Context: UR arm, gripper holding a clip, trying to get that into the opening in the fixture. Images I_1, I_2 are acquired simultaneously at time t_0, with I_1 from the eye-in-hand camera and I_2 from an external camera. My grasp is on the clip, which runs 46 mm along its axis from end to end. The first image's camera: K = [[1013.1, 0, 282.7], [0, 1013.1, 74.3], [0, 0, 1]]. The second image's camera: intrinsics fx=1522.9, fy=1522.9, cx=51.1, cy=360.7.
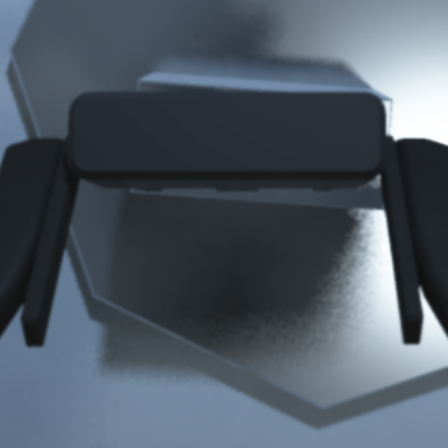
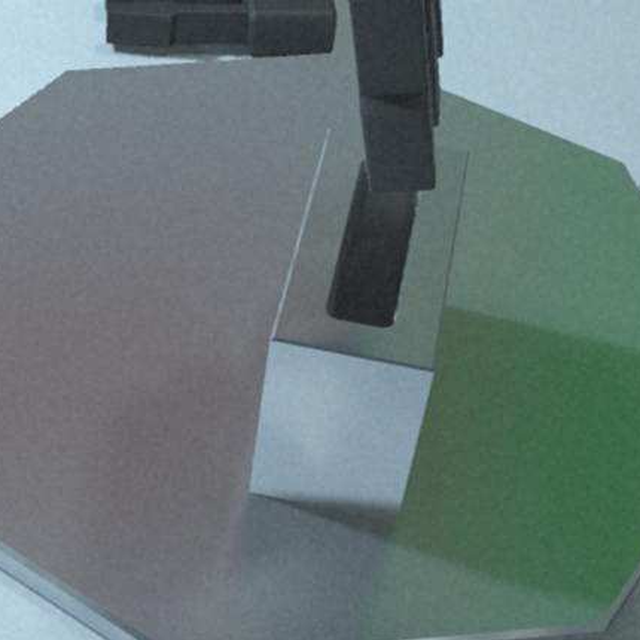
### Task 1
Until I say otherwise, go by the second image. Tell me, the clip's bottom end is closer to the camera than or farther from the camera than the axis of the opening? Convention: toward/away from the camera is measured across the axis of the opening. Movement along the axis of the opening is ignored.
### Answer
closer
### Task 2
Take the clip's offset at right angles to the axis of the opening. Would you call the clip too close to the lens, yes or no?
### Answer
Yes
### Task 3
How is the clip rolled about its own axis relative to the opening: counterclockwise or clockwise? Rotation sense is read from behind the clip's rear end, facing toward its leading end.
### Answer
counterclockwise
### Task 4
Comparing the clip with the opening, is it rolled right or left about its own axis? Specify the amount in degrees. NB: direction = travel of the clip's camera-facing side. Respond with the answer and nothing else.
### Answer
4° right
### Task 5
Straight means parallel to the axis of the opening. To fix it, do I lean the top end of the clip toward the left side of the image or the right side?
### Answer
Right side
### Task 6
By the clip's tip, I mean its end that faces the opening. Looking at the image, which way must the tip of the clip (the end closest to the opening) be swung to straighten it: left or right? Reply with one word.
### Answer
left
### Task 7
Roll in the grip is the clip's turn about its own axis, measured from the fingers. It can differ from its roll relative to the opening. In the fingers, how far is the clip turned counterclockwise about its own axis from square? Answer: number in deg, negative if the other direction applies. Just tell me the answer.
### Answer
0
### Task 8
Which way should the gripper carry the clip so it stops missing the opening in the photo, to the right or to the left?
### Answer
It should carry it to the left.
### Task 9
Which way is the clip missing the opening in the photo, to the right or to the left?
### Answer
It's missing it to the right.
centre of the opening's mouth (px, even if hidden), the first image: (261, 145)
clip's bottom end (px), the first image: (238, 167)
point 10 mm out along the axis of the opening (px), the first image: (262, 152)
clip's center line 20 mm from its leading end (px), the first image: (234, 155)
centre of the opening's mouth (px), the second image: (376, 237)
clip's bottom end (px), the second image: (408, 114)
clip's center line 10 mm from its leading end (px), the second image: (402, 48)
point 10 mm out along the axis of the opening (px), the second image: (387, 182)
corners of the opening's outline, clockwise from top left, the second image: (362, 156), (425, 166), (393, 330), (323, 316)
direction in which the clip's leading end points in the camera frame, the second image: [0.23, 0.71, 0.67]
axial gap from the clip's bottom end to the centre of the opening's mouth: 24.2 mm
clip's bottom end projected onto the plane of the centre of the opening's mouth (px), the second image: (380, 257)
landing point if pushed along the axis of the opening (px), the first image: (240, 149)
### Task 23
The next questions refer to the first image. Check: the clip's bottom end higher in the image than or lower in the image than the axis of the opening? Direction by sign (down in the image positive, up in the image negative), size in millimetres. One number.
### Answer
0.7
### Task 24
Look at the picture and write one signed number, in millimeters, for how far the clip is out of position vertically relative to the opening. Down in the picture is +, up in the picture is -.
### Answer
+0.7 mm
